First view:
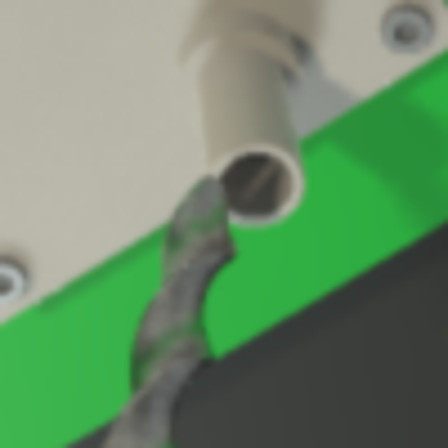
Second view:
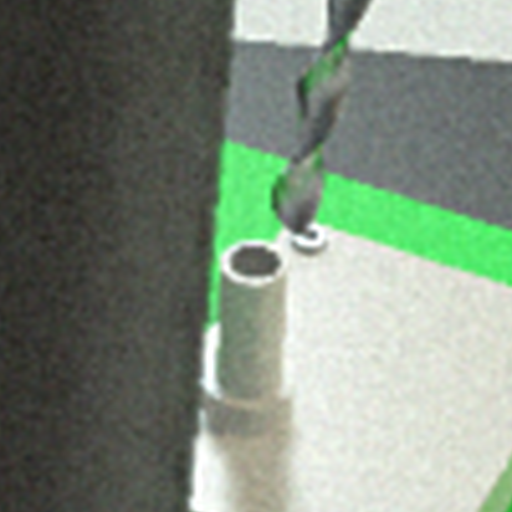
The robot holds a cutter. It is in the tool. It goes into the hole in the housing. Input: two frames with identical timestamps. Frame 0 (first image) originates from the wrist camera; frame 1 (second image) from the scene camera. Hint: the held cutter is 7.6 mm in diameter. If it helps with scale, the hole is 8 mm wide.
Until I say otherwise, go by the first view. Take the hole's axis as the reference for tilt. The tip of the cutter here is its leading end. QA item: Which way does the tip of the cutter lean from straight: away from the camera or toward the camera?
The tip leans 2° away from the camera.

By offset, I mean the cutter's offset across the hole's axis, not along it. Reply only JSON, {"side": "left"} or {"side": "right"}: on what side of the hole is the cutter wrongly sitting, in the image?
{"side": "left"}

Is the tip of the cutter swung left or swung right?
It's swung right.

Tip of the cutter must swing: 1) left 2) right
1

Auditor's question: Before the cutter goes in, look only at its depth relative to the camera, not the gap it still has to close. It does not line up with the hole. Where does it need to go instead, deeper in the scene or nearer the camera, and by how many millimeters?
Deeper in the scene, 1.9 mm

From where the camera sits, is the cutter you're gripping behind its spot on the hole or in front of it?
In front

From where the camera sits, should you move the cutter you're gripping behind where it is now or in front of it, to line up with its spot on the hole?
Behind
